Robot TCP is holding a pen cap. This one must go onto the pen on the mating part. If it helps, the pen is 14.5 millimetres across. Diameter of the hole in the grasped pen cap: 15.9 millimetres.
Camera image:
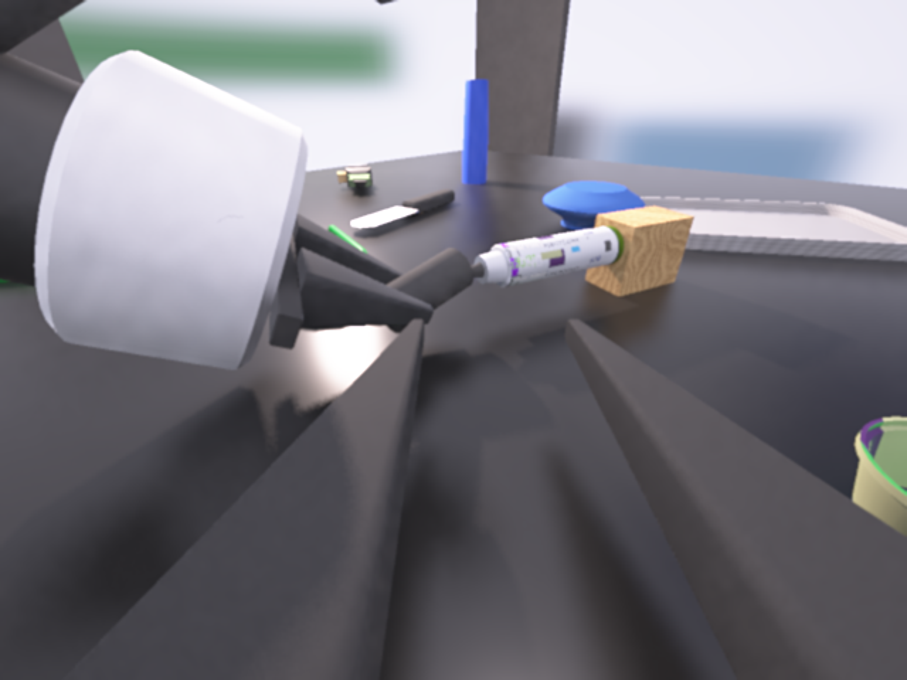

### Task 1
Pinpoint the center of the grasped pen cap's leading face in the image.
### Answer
[458, 267]
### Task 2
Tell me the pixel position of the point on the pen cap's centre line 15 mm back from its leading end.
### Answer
[434, 283]
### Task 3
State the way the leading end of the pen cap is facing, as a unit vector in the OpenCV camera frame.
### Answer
[0.72, -0.54, 0.44]
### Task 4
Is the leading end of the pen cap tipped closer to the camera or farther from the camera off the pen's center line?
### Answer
Farther
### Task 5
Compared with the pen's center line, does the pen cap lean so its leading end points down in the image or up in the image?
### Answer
Up
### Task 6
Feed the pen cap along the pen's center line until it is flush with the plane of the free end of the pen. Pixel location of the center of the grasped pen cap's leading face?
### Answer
[466, 266]
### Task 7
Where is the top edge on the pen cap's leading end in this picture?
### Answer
[449, 247]
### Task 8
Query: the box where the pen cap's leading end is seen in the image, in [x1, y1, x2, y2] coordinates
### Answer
[444, 247, 474, 286]
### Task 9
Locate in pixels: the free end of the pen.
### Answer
[468, 272]
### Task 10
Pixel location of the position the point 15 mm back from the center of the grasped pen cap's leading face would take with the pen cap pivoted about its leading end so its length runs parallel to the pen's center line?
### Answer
[428, 273]
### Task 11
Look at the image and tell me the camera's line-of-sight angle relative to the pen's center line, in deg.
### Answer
63.7
